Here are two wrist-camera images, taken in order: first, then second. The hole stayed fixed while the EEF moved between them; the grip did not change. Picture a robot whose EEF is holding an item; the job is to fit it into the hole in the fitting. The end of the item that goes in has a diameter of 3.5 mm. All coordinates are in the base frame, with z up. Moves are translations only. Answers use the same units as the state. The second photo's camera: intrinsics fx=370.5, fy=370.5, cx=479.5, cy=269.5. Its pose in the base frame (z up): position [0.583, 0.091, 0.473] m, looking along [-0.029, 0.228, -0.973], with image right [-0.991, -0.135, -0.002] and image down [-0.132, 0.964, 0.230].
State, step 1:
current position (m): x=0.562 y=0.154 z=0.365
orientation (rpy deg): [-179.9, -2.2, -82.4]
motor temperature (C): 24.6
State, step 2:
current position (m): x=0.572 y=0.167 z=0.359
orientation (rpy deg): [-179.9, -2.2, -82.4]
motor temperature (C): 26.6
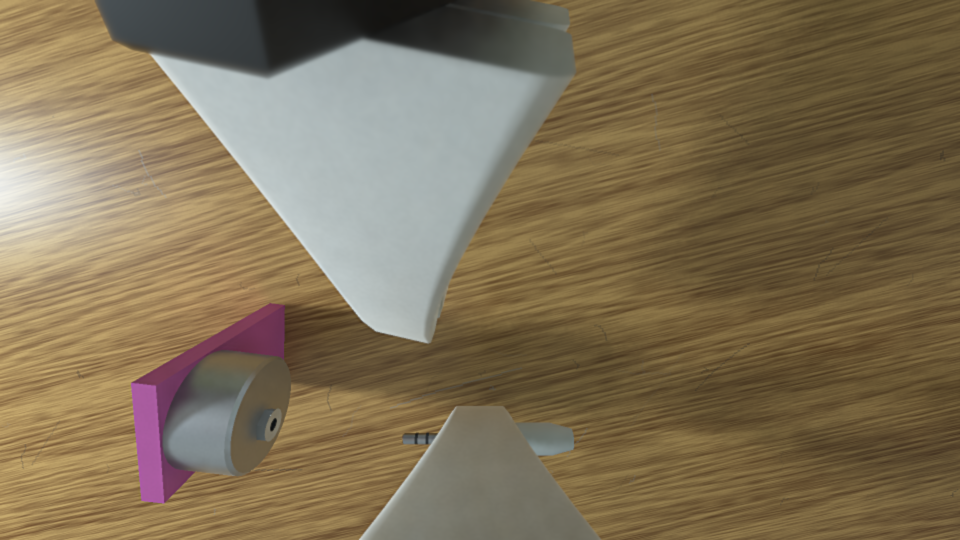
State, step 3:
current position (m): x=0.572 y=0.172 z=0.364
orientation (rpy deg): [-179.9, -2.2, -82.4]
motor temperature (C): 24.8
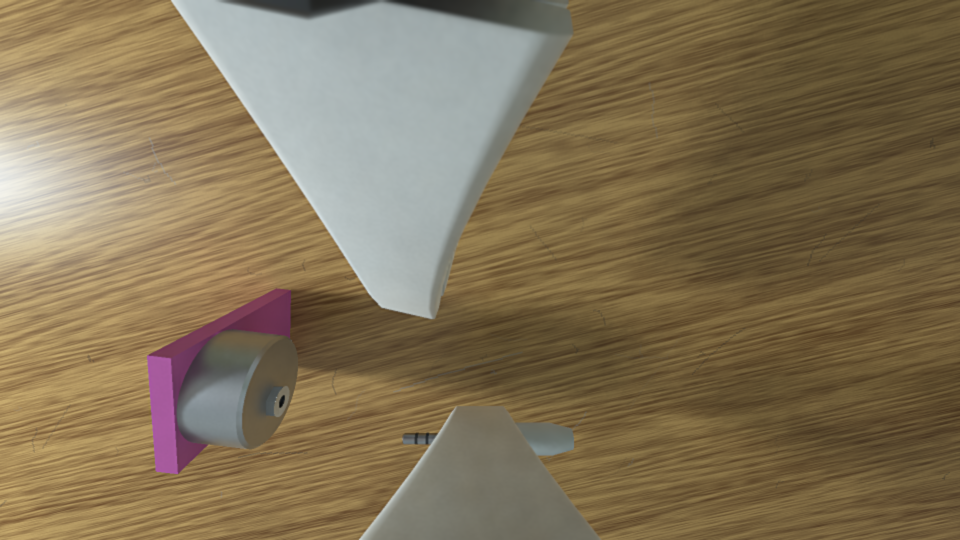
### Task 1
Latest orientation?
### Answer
[-179.9, -2.2, -82.4]

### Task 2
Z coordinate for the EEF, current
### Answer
0.364

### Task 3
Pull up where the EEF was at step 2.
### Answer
x=0.572 y=0.167 z=0.359

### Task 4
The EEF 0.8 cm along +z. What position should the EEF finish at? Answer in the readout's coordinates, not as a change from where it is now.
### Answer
x=0.572 y=0.172 z=0.372
